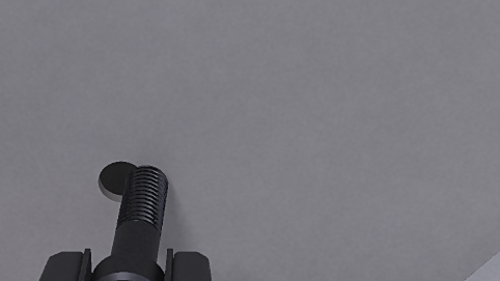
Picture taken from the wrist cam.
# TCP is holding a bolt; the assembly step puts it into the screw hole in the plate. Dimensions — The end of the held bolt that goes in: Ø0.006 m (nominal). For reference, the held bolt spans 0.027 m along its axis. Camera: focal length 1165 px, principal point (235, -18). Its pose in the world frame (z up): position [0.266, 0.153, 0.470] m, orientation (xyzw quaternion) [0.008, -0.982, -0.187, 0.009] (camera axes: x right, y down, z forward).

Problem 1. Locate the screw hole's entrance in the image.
(121, 182)

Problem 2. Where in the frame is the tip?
(147, 182)

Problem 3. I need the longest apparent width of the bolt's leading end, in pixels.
42

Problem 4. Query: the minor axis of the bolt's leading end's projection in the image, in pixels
35

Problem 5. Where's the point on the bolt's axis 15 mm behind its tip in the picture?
(135, 247)

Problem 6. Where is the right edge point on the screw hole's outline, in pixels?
(145, 184)

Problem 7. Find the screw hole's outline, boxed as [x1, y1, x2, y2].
[98, 161, 145, 202]

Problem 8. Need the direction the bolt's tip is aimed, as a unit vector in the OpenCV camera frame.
[0.03, -0.38, 0.92]

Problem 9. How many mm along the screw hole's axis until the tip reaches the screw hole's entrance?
1 mm

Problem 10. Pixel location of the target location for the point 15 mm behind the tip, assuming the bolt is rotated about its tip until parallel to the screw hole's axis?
(140, 245)

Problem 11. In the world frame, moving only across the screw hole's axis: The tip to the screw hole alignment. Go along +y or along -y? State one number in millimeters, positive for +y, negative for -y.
1

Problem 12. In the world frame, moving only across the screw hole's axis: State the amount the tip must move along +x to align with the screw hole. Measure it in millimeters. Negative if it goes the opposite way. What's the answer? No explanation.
4

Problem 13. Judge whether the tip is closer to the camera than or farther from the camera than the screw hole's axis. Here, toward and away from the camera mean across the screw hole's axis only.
Closer

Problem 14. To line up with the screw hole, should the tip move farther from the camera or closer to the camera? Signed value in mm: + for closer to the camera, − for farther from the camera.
-1

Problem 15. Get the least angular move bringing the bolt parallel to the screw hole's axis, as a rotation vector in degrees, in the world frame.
[1, -2, 0]

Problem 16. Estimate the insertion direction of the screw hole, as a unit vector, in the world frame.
[0.00, 0.00, -1.00]

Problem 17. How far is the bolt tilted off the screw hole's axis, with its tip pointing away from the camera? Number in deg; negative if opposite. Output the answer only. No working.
-1

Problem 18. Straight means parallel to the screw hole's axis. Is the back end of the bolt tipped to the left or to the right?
left

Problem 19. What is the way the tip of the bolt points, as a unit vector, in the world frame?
[-0.04, -0.02, -1.00]
